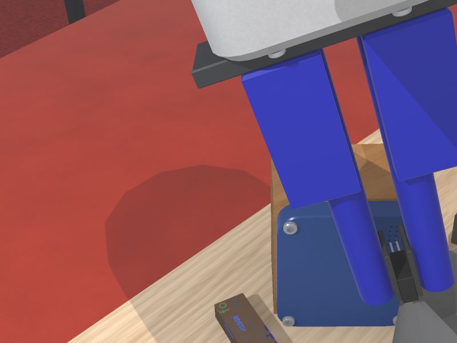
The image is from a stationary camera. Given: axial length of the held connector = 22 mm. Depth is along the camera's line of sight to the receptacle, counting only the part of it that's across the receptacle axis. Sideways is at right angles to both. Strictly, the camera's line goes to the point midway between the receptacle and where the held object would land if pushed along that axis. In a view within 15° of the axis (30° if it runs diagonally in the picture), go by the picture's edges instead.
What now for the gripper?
Turn the held connector 18° clockwise, as seen from its back end. Shift the held connector 0.6 mm right and 2.0 mm towards the camera. Then guide it straight in.

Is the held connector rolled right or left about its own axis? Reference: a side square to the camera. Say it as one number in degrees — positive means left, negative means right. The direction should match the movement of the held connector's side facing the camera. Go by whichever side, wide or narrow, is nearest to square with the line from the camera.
-1

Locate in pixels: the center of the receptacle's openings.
(392, 236)

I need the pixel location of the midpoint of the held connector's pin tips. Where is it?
(395, 251)

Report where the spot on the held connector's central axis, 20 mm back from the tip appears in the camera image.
(406, 286)

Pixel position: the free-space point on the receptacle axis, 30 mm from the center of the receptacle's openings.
(409, 289)

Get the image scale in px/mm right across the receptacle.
2.4

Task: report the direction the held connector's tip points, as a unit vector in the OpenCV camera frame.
[0.03, -0.58, 0.82]

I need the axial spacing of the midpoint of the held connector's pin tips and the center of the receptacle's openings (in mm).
6.9 mm

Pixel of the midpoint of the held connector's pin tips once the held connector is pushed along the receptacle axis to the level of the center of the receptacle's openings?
(392, 239)

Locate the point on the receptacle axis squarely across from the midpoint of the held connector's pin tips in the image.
(396, 247)

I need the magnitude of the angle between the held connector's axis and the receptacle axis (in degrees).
0°
